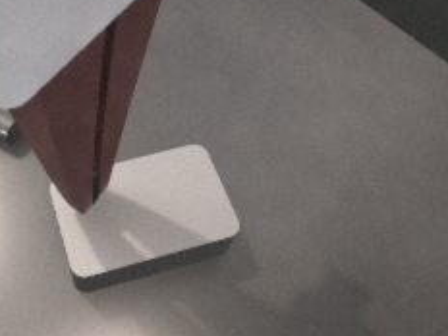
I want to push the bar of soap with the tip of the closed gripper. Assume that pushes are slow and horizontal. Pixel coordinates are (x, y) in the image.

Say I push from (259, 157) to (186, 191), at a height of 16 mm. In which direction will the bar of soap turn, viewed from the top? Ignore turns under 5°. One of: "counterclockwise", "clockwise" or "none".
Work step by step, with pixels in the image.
In the image, it goes mostly left.
The center of mass is at (141, 216). Projected to the push's height, it's at (142, 212).
The push's line passes through the center of mass.
Pushing left, through the center of mass, slides it with almost no turn.
Answer: none
